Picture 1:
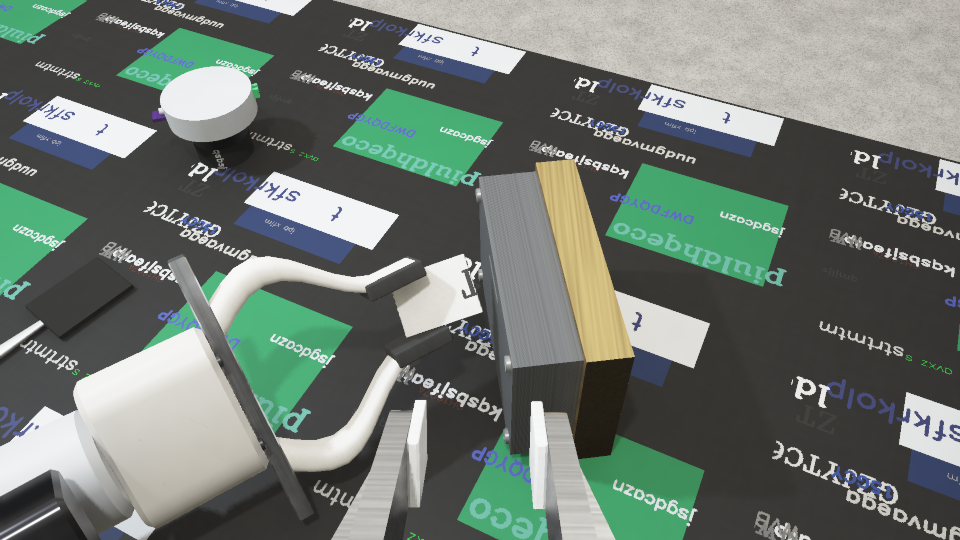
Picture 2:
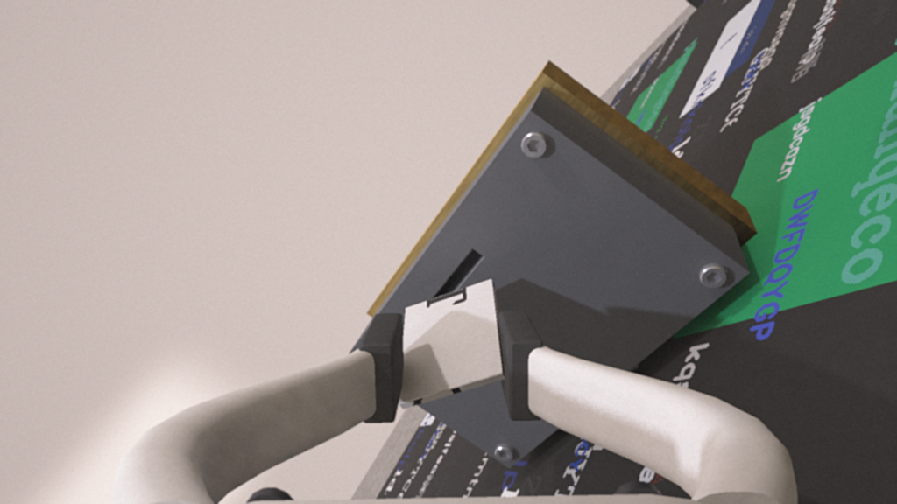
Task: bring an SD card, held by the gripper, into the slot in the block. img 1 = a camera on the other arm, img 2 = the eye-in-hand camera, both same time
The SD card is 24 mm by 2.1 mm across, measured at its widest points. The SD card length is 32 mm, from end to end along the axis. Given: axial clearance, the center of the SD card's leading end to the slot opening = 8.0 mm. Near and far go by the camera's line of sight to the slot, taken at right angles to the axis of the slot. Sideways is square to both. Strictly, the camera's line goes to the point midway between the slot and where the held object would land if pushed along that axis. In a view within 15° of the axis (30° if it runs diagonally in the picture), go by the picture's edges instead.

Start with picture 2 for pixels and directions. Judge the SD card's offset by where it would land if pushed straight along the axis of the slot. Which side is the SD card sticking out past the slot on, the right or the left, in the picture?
right
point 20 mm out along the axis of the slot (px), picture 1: (442, 281)

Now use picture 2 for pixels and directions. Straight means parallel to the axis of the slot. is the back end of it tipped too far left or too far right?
right

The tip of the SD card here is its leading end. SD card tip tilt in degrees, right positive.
-17
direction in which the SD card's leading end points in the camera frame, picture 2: [-0.01, -0.57, 0.82]
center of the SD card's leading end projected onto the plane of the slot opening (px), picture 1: (493, 280)

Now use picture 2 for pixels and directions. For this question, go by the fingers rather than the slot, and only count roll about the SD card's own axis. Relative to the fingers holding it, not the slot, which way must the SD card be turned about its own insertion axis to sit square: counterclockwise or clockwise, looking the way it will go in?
Clockwise
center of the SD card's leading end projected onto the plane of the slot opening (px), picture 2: (457, 280)
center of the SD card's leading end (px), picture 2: (449, 296)

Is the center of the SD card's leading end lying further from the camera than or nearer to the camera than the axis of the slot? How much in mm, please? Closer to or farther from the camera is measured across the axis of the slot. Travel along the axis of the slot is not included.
nearer, 1.8 mm

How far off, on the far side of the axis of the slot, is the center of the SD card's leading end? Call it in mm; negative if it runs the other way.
-1.8
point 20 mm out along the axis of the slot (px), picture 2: (431, 326)
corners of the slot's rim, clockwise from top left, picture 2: (472, 249), (483, 257), (434, 315), (424, 309)
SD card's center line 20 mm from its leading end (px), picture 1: (425, 299)

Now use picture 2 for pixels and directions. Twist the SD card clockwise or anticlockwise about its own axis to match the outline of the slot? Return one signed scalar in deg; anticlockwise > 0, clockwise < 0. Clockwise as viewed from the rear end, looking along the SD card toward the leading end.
35
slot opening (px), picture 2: (452, 284)
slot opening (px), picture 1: (493, 276)
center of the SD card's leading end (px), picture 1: (473, 282)
